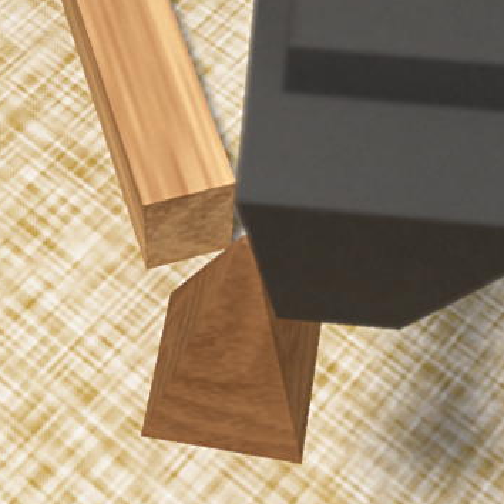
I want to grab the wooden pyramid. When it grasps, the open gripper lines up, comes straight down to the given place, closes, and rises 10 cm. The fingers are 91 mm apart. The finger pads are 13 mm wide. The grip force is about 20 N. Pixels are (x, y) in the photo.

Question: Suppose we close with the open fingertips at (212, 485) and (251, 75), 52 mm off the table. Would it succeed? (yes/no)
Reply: yes
